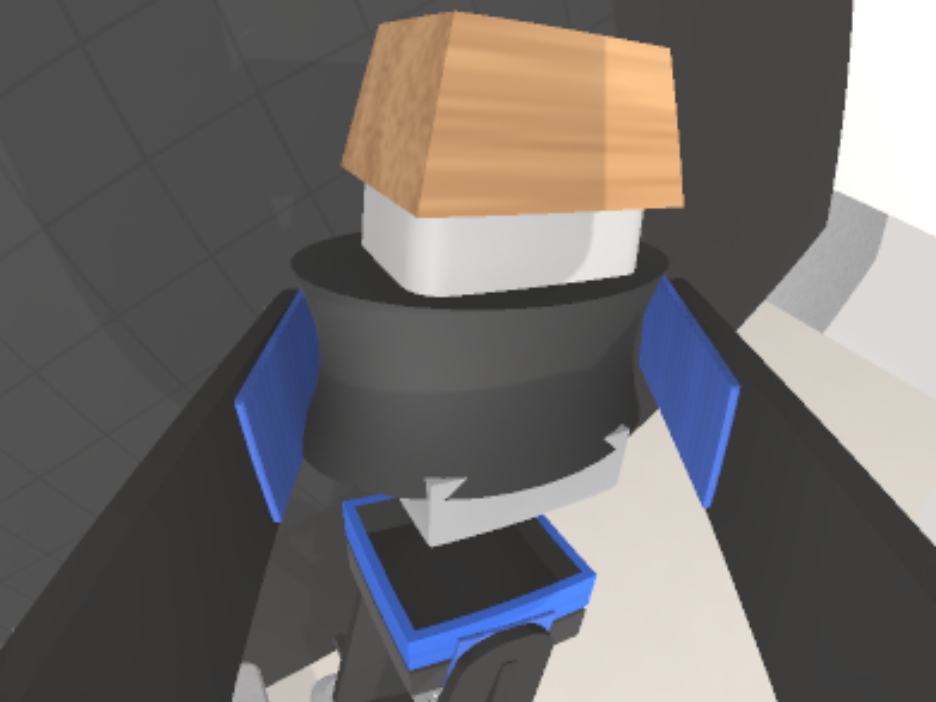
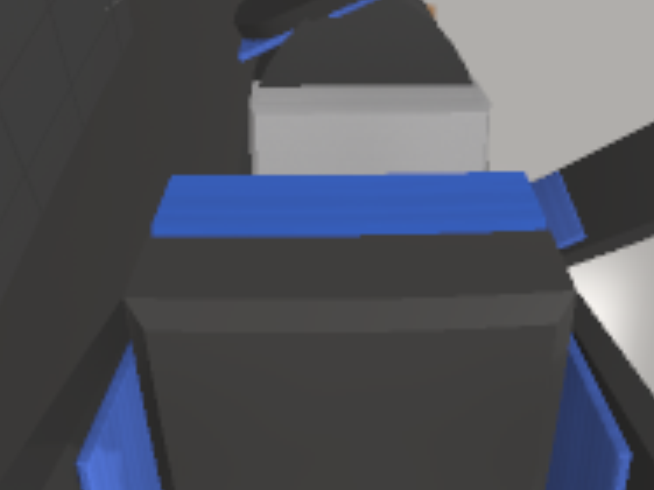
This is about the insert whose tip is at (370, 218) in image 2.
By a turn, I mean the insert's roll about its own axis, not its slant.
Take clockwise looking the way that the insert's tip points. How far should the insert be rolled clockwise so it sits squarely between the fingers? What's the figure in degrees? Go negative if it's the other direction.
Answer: +27.5
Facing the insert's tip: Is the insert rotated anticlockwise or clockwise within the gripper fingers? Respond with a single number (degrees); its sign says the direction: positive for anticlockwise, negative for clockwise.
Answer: -27.5
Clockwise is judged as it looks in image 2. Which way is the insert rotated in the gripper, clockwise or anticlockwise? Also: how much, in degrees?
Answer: 27.5 deg clockwise
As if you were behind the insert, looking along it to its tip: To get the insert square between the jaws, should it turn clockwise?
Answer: Yes
